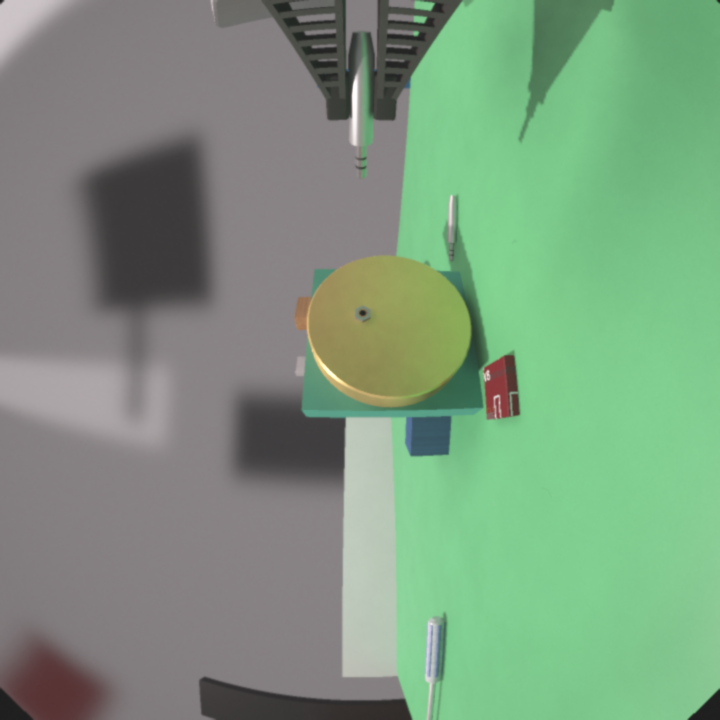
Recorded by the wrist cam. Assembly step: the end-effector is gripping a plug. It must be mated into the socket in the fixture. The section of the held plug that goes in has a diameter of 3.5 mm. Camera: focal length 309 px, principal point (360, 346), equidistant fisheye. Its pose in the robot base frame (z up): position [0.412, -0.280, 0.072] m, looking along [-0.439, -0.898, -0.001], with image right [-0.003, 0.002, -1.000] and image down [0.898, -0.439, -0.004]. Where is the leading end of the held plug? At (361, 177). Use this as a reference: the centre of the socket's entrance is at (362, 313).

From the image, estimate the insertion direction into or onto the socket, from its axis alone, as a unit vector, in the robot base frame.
[0.00, -1.00, 0.00]
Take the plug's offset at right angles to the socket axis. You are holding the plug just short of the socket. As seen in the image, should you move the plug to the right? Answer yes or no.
Yes
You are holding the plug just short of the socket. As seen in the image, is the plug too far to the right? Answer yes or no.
No
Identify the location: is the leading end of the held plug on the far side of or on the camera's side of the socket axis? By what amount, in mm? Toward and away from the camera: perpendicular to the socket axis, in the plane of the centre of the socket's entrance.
0.0 mm
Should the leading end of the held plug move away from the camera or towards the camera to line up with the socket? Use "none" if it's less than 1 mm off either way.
none
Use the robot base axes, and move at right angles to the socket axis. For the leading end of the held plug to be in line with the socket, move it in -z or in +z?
-z
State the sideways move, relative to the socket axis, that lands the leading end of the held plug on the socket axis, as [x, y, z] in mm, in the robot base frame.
[0.0, 0.0, -1.2]
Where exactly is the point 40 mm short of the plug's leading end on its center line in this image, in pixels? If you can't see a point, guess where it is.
(361, 63)
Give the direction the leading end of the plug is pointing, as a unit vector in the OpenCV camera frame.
[0.00, 0.44, 0.90]
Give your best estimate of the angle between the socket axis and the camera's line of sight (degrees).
32°
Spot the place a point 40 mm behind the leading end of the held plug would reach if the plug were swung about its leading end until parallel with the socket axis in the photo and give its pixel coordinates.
(361, 63)
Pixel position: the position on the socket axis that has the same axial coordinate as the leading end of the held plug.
(364, 177)
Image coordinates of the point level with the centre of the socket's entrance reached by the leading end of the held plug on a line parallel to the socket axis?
(360, 313)
